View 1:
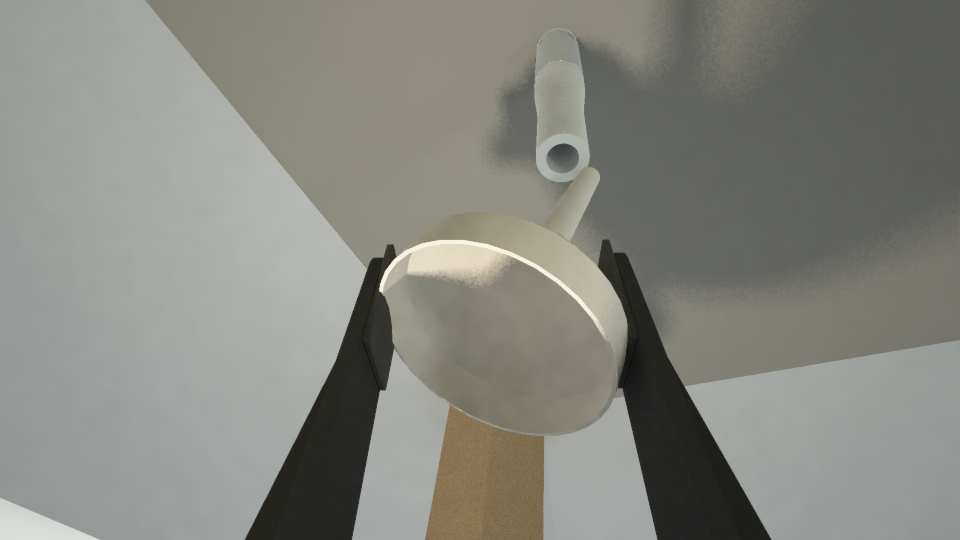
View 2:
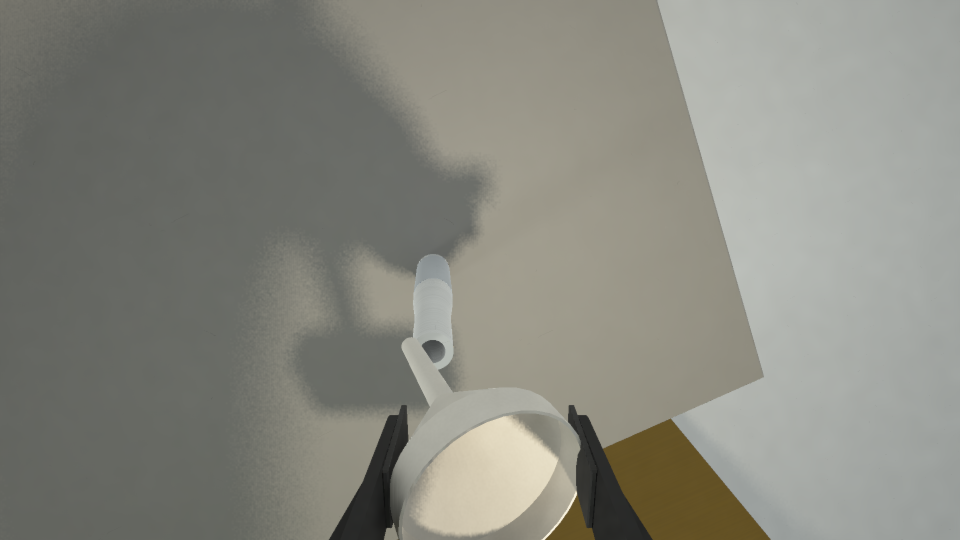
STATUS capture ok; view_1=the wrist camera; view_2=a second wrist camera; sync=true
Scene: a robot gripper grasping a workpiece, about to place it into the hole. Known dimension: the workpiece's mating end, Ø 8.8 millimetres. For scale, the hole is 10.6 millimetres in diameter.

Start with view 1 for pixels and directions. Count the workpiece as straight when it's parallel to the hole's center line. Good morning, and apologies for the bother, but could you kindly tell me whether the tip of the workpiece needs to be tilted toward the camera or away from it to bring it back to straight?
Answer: Toward

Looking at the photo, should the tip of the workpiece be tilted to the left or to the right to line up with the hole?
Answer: To the left.

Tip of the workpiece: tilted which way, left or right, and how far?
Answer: 17° to the right

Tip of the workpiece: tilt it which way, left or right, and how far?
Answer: 17° to the left

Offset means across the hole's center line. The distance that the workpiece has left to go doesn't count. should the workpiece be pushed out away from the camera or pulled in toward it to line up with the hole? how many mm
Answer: pulled in toward the camera, 6 mm

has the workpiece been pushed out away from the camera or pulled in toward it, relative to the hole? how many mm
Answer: pushed out away from the camera, 6 mm

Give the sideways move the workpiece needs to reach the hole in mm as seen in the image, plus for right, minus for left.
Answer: -8 mm
